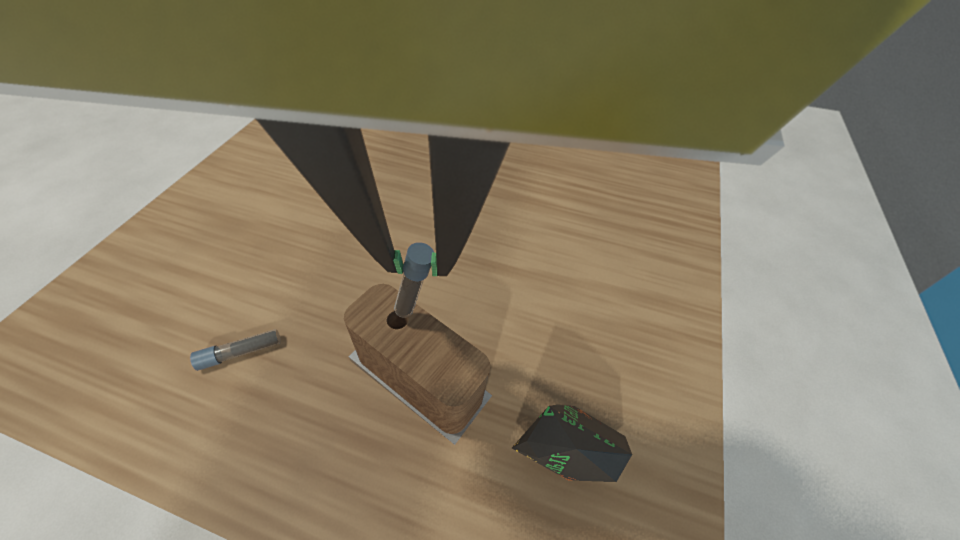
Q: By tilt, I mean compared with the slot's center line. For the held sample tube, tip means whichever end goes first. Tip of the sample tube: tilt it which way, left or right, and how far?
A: 12.7° to the right
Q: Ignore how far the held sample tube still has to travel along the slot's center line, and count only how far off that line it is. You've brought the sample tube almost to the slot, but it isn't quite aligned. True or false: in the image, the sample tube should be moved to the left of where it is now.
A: True
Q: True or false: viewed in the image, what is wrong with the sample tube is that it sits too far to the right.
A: True
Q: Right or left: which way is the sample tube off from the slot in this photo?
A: It's off to the right.
